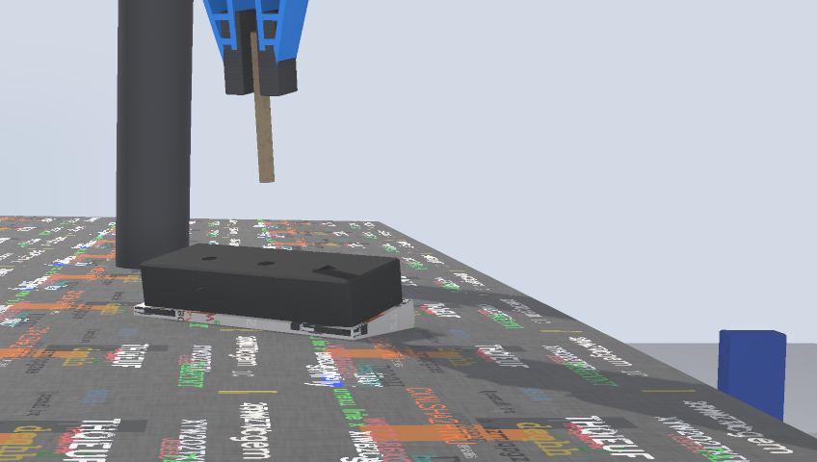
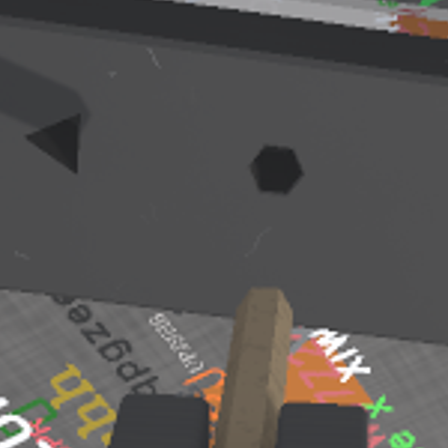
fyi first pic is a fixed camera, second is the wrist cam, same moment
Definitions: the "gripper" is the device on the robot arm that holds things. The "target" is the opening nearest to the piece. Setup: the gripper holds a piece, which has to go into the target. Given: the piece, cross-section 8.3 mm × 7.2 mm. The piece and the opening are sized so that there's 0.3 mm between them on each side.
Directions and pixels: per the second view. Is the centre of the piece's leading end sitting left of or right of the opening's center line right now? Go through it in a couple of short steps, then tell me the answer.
Leading end at (264, 311), opening at (275, 170)
Gap along the axis ≈ 38.9 mm
Pushed straight in, it lands at (269, 204)
Its miss has a component of 5.1 px left
Scale that way ≈ 6.07 px/mm
Offset = 5.1 / 6.07 = 0.8 mm
=> Left
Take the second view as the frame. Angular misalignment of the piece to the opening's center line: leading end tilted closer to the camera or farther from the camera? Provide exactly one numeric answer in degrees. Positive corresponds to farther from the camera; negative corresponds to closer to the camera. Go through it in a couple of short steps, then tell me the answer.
If it were straight, the piece would be seen about 27° from end-on
It's seen about 26° from end-on
Its rear end leans 27 - 26 = 1° closer to the camera, so its leading end points farther from the camera
=> 1
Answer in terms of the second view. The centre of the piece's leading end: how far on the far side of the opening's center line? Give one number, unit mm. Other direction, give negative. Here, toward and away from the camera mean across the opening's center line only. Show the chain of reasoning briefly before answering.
The second view: leading end at (264, 311), opening at (275, 170)
The first view: leading end at (267, 181), opening at (266, 263)
Let g be the gap along the axis, d the offset away from the second view's camera, and s the offset to the right in the second view
s ≈ -0.8 mm
In the second view it looks 19.7 mm out along the axis: 0.37 g + 0.93 d = 19.7
In the first view it looks 38.9 mm out along the axis: 0.97 g + 0.19 d + 0.12 s = 38.9
Solving: g = 39.1 mm, d = 5.6 mm
=> 5.6
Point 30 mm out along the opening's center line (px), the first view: (260, 201)
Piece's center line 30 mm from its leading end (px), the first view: (263, 119)
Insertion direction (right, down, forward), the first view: [0.07, 0.98, 0.21]
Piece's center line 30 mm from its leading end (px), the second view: (250, 414)
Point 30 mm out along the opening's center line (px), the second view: (272, 248)
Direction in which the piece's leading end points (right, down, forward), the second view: [0.06, -0.58, 0.81]
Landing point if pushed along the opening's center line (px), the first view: (274, 260)
